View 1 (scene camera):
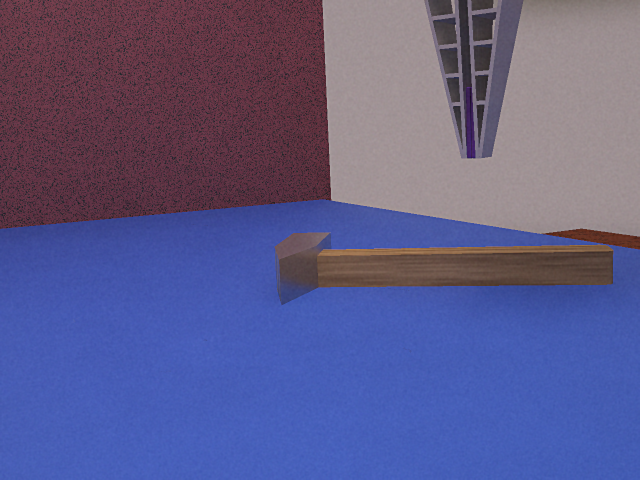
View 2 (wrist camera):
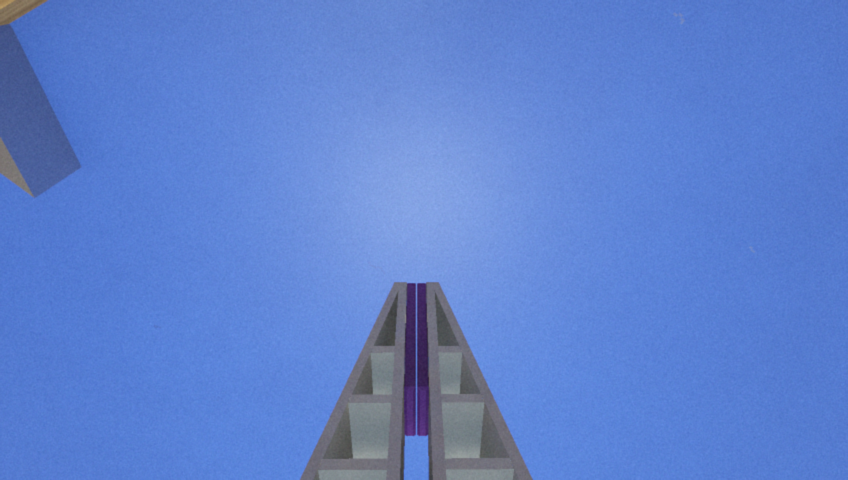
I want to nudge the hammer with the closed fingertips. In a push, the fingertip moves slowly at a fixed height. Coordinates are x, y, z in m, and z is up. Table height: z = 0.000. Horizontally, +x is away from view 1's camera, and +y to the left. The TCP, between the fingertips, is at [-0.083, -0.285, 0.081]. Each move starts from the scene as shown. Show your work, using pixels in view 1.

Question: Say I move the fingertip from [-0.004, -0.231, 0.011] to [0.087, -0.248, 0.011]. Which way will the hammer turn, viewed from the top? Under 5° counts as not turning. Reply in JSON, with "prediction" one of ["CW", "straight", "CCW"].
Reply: Center of mass: [316, 262]
Path: [355, 277] to [373, 250]
Looking along the push, its line passes 0.030 m right of the center of mass.
Pushing on the right turns it counterclockwise.
Answer: {"prediction": "CCW"}

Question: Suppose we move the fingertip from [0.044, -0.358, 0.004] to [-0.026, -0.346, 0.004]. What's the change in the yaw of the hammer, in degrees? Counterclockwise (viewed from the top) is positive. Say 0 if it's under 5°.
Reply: Center of mass: [316, 262]
Path: [551, 265] to [569, 289]
Looking along the push, its line passes 0.147 m left of the center of mass.
Pushing on the left turns it clockwise.
Answer: -22

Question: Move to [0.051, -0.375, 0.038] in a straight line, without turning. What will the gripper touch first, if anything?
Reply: Path of the gripper's tip: [476, 157] to [574, 209]
Height above the table: 0.081 m to 0.038 m
Nothing is in the way.
Answer: Nothing

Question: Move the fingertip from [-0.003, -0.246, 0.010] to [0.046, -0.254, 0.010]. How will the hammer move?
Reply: Center of mass: [316, 262]
Path: [380, 278] to [387, 263]
Looking along the push, its line passes 0.044 m right of the center of mass.
Pushing on the right turns it counterclockwise.
Answer: It slides, and turns counterclockwise by about 30° (seen from above).

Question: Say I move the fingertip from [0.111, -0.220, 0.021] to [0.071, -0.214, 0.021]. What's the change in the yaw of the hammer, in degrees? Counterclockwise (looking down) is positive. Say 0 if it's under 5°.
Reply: Center of mass: [316, 262]
Path: [332, 233] to [323, 242]
The line of the push goes through the center of mass.
That leaves almost no lever to turn it.
Answer: 0
